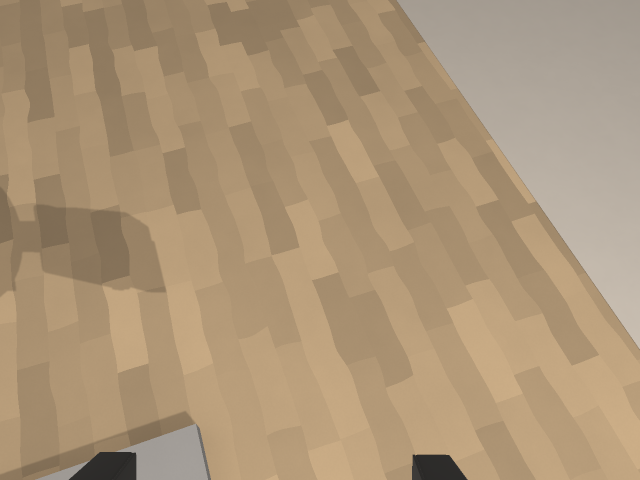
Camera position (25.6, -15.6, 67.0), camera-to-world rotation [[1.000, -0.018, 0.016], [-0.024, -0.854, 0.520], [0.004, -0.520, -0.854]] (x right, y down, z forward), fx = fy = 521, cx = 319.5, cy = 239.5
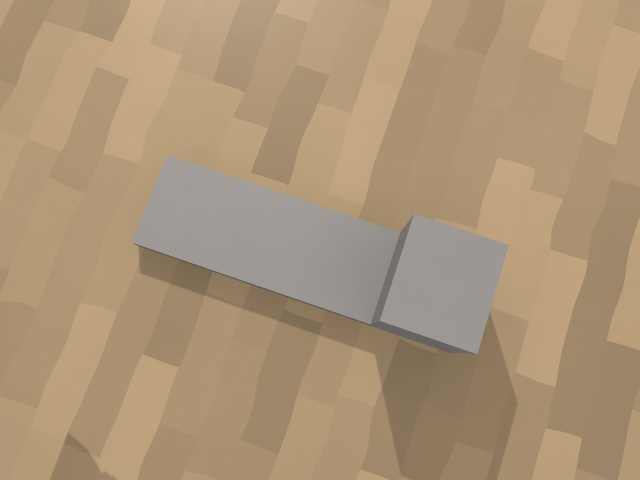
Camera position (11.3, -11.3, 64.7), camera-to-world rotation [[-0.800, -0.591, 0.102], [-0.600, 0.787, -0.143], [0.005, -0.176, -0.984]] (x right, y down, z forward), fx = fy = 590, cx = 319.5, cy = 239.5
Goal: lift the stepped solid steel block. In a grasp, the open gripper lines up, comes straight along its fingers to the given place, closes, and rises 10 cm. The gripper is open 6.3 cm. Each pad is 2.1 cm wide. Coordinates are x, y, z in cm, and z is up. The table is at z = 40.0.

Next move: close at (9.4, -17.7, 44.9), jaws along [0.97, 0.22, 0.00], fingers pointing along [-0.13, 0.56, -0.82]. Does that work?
No.
